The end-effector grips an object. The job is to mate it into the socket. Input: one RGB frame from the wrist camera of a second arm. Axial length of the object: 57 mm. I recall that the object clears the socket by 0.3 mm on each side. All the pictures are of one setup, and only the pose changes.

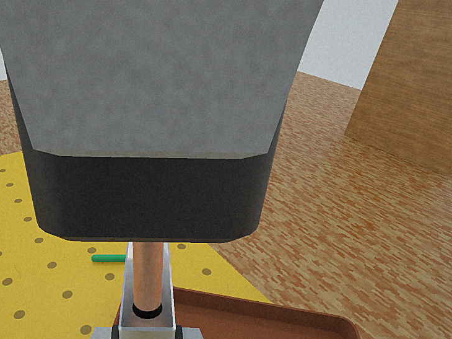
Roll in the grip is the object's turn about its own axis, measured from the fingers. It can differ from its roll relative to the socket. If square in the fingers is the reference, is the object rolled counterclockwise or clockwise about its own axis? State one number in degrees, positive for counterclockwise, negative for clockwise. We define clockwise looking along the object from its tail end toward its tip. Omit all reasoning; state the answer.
0
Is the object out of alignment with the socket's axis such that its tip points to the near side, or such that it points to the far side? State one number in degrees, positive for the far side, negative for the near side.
0
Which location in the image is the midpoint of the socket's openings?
(147, 268)

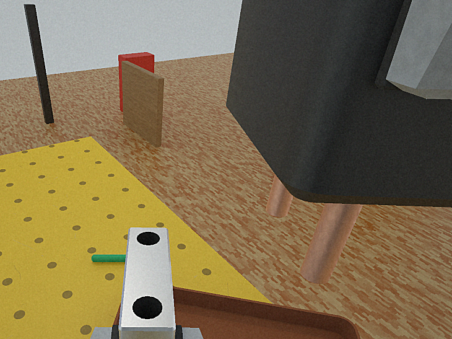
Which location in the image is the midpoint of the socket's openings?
(147, 268)

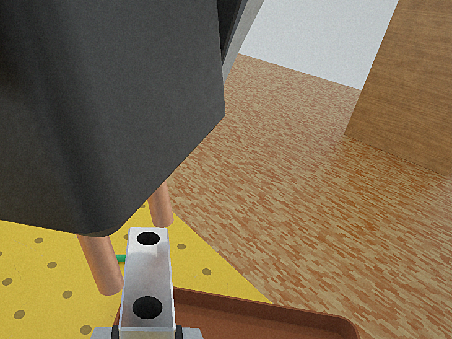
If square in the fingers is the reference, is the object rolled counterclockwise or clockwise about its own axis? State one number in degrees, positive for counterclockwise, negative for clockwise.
3
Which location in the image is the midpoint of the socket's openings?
(147, 268)

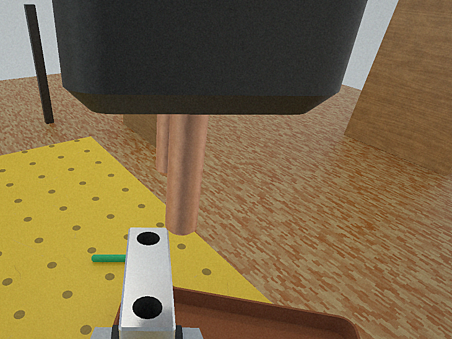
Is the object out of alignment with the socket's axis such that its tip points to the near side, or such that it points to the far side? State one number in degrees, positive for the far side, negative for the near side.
0
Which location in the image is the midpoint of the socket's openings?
(147, 268)
